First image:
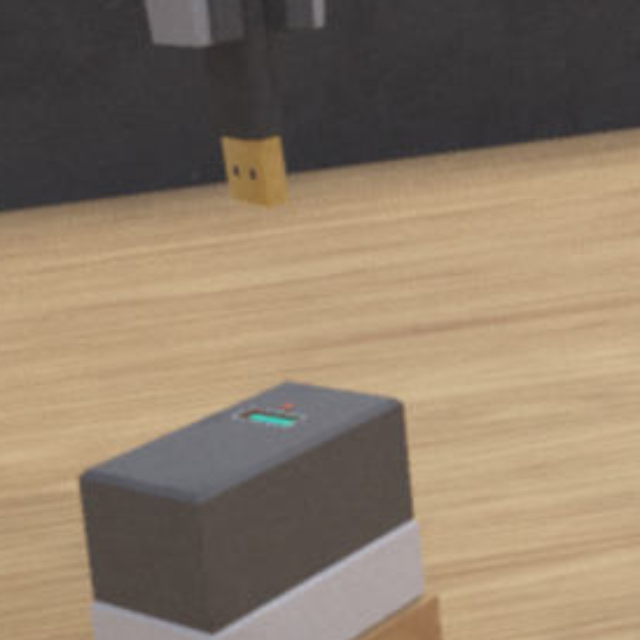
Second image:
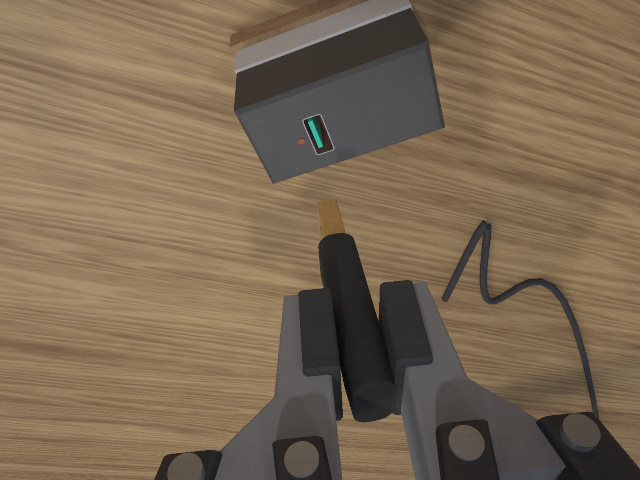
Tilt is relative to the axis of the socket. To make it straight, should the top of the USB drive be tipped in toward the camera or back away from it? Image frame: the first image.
It should be tipped 3 degrees back away from the camera.

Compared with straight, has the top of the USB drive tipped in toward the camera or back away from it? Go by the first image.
It has tipped 3 degrees in toward the camera.

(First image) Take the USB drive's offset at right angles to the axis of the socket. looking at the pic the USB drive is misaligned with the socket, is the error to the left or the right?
to the right

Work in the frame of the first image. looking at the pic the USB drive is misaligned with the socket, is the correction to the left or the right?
to the left

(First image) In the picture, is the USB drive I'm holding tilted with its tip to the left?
No

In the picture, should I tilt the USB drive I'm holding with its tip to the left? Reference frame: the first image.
Yes

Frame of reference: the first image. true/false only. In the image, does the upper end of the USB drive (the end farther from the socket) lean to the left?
true

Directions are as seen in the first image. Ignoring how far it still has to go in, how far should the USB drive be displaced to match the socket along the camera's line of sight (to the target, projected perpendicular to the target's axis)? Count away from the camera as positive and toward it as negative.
+2.4 mm
